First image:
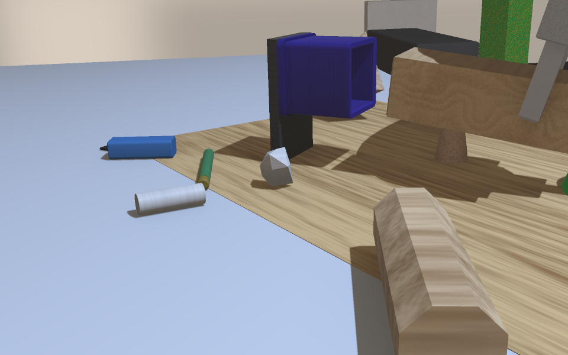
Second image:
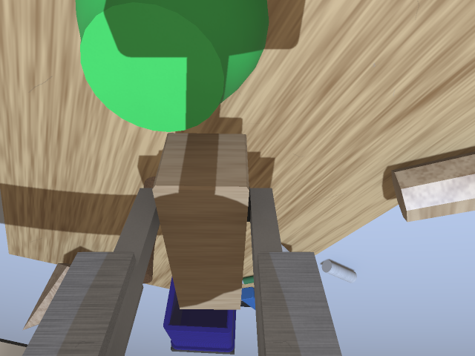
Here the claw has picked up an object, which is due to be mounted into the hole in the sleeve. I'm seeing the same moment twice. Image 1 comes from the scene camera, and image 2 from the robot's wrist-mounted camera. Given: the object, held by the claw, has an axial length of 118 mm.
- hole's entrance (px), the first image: [363, 76]
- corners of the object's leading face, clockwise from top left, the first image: [393, 57], [412, 48], [405, 101], [386, 114]
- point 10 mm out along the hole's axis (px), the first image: [376, 77]

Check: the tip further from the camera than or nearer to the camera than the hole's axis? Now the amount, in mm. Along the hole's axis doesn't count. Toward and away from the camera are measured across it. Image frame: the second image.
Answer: nearer, 3.0 mm
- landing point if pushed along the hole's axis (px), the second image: [213, 297]

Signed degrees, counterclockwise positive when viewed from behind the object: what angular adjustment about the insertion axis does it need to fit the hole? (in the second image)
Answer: -3

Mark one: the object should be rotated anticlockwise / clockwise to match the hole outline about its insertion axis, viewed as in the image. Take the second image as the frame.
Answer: clockwise

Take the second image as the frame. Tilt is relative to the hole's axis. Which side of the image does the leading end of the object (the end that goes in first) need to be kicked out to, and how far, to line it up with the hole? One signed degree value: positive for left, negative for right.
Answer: -2°

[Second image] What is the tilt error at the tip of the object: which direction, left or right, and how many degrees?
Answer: Left, 2°
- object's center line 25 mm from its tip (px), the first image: [434, 87]
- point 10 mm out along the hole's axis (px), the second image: [200, 291]
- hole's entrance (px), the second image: [201, 296]

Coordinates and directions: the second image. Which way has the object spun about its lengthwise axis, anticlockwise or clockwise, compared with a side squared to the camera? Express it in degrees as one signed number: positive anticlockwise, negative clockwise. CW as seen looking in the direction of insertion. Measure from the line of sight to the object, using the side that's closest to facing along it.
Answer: -6
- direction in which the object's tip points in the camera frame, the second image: [-0.02, 0.73, 0.69]

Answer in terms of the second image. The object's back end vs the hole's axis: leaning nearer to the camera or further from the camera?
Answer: further

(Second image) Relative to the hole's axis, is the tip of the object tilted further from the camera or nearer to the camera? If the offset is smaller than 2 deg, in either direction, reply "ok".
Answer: nearer
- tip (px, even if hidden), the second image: [211, 282]
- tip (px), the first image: [399, 81]
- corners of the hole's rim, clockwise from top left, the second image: [178, 269], [229, 271], [226, 326], [169, 323]
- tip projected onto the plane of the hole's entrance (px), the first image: [358, 78]

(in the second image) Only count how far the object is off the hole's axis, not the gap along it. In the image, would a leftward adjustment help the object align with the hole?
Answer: Yes
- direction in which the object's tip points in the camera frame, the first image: [-0.87, -0.24, 0.43]
